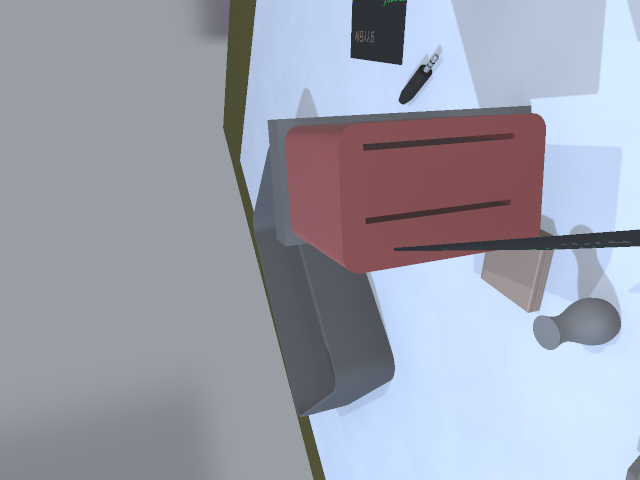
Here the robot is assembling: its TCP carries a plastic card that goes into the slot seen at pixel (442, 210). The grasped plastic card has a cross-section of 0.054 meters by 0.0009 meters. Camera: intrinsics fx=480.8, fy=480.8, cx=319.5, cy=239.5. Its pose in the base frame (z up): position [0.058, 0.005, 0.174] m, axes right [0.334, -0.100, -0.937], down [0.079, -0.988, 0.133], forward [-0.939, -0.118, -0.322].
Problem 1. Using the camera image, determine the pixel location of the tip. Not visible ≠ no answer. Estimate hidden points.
(478, 248)
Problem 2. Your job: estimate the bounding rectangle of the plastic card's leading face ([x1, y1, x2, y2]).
[398, 246, 549, 251]
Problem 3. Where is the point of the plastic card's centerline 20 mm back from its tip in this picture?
(527, 246)
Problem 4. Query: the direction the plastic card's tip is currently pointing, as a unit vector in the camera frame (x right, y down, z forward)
[-0.30, 0.05, 0.95]
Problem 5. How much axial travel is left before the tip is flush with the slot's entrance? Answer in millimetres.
19.0 mm
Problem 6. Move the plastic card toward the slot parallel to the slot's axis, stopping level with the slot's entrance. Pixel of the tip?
(440, 235)
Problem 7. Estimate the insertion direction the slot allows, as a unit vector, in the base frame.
[-0.99, 0.13, 0.00]
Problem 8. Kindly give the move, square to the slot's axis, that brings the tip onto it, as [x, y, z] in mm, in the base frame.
[1.1, 8.0, -0.8]
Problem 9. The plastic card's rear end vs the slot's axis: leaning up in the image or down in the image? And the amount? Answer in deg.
14° up
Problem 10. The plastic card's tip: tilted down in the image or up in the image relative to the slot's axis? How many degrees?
14° down
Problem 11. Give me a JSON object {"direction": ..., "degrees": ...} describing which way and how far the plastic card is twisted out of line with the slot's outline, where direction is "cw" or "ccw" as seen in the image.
{"direction": "cw", "degrees": 8}
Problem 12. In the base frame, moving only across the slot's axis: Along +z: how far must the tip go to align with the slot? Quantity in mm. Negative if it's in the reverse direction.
-0.8
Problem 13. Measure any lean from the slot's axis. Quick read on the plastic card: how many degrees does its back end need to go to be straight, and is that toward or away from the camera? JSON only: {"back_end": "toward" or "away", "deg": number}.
{"back_end": "away", "deg": 7}
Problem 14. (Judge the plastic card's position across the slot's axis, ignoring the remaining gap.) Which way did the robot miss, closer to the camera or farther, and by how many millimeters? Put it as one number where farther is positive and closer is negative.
+2.3 mm
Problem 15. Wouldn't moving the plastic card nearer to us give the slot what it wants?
Yes
